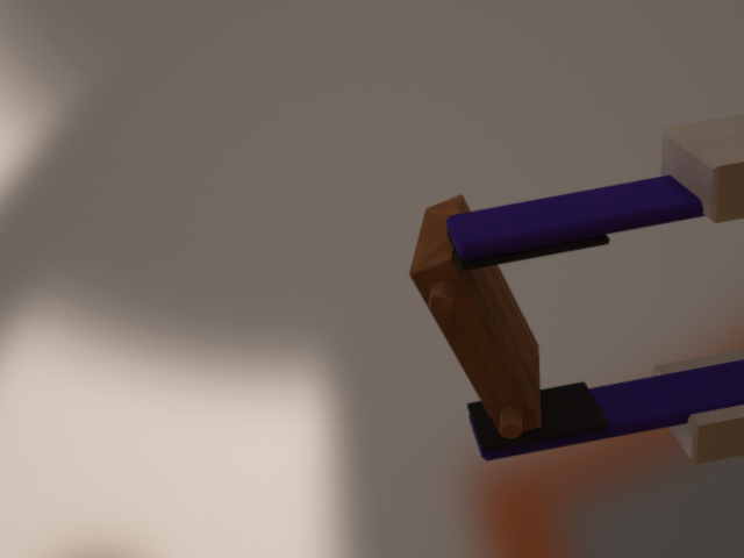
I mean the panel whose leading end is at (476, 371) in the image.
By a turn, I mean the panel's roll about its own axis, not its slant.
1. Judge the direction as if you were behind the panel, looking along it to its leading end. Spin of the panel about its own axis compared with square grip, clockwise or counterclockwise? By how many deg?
20 degrees clockwise
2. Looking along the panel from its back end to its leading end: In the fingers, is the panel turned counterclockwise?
No
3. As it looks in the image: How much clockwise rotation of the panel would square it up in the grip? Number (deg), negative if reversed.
+20
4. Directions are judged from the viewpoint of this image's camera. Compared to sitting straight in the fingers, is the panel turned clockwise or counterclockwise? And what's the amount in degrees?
20 degrees counterclockwise
